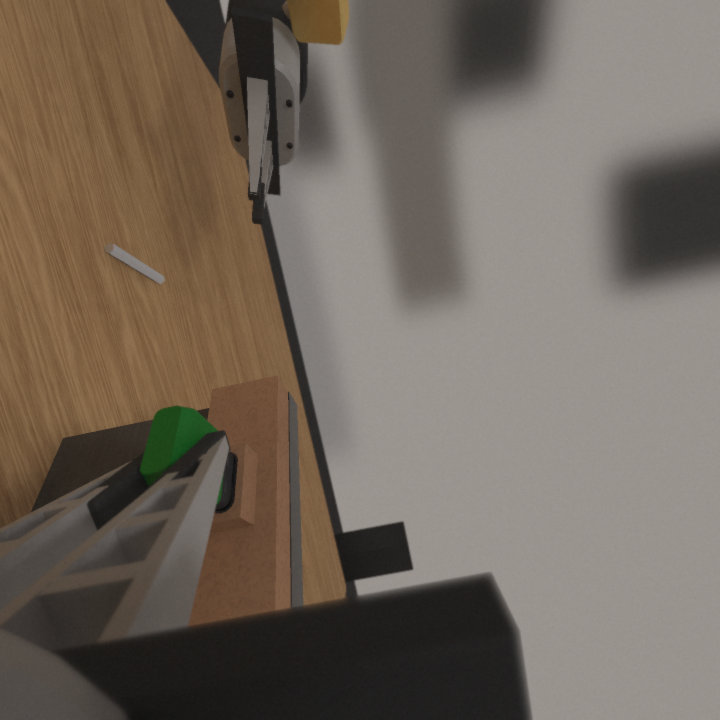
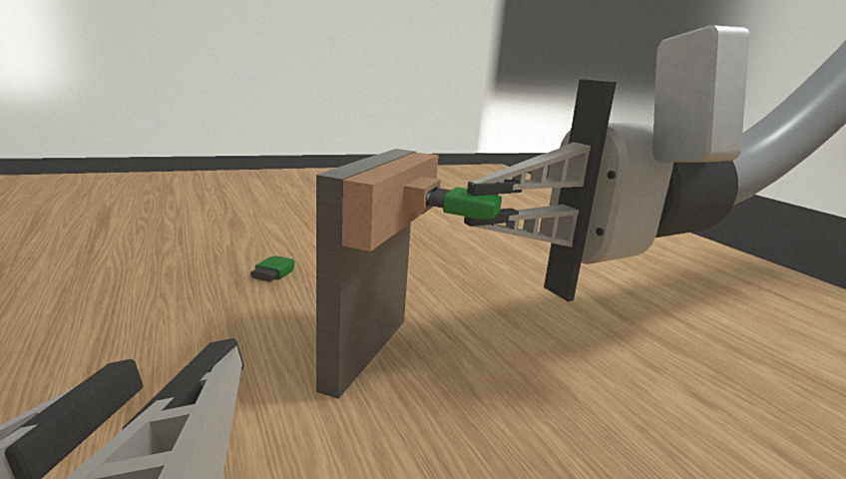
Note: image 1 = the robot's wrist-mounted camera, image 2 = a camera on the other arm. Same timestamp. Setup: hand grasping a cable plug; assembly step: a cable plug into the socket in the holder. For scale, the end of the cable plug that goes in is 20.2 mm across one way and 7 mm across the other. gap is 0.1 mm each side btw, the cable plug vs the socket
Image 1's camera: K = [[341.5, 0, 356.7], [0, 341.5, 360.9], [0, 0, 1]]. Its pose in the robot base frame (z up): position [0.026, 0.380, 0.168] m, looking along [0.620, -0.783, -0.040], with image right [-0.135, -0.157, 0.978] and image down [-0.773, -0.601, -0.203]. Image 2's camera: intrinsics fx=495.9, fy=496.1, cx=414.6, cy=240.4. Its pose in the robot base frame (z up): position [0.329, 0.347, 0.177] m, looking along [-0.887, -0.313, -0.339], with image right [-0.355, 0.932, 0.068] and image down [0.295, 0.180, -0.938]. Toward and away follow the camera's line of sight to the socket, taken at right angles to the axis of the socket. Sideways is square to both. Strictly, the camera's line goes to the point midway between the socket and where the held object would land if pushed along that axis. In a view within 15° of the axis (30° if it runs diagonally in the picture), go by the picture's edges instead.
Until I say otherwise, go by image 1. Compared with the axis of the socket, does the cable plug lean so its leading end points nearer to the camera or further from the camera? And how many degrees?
Nearer, 0.3 degrees
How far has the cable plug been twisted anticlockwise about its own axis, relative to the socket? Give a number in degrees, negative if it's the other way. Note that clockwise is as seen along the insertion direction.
0.0
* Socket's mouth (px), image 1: (224, 481)
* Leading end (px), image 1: (222, 480)
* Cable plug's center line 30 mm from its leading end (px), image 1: (173, 445)
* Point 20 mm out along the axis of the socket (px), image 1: (195, 460)
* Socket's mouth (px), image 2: (432, 196)
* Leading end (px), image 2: (434, 196)
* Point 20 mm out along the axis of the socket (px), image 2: (467, 201)
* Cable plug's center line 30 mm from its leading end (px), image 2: (487, 205)
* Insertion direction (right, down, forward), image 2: [-0.93, -0.18, 0.31]
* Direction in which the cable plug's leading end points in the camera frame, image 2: [-0.93, -0.19, 0.31]
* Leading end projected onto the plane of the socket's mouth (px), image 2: (432, 196)
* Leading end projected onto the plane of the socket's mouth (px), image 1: (224, 481)
